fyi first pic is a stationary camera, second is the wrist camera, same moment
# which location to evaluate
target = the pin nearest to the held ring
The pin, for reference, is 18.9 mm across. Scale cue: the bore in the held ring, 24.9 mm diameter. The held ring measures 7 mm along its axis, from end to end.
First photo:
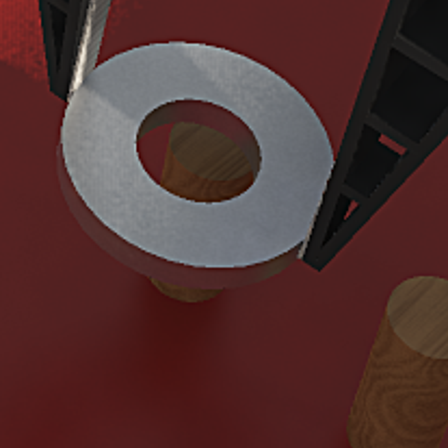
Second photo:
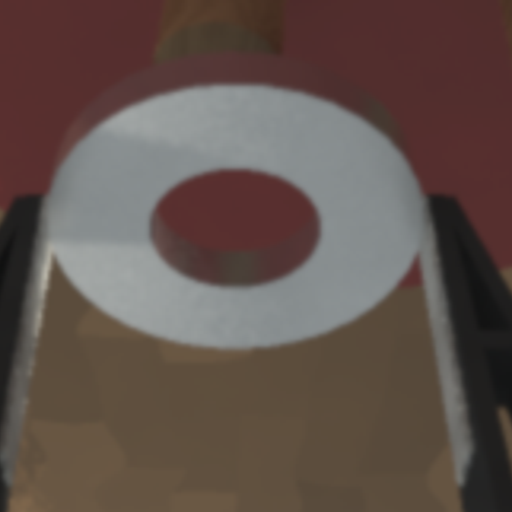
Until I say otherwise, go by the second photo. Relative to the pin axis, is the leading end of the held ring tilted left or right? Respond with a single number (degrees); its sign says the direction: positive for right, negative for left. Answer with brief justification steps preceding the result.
Leading end at (235, 194)
10 mm back along its center line: (235, 244)
If it were straight, that would be at (231, 244)
The difference has a component of 4.1 px right
At about 7.03 px/mm, that's 4.1 / 7.03 = 0.6 mm
Its tail end leans asin(0.6 / 10) = 3° that way, so its leading end points left
So: -3
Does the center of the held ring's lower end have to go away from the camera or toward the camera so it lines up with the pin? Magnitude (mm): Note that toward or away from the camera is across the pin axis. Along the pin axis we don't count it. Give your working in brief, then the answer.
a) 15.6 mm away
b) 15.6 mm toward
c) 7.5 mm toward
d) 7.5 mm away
The second photo: leading end at (235, 194), pin at (217, 75)
The first photo: leading end at (191, 172), pin at (215, 143)
Let g be the gap along the axis, d the offset away from the second photo's camera, and s the offset to the right in the second photo
s ≈ 4.4 mm
In the second photo it looks 17.4 mm out along the axis: 0.62 g + 0.78 d - 0.02 s = 17.4
In the first photo it looks -6.6 mm out along the axis: 0.65 g - 0.68 d - 0.35 s = -6.6
Solving: g = 8.6 mm, d = 15.6 mm
So: b
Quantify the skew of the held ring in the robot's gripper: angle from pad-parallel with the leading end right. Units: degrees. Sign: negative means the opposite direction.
0
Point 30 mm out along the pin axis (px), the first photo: (237, 45)
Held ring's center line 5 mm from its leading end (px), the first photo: (196, 157)
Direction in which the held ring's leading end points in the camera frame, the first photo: [-0.13, 0.70, 0.70]
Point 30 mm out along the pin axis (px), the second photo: (200, 223)
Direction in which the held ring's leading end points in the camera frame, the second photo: [0.00, -0.66, 0.75]
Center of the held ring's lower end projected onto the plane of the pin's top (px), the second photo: (238, 156)
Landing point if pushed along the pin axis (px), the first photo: (185, 199)
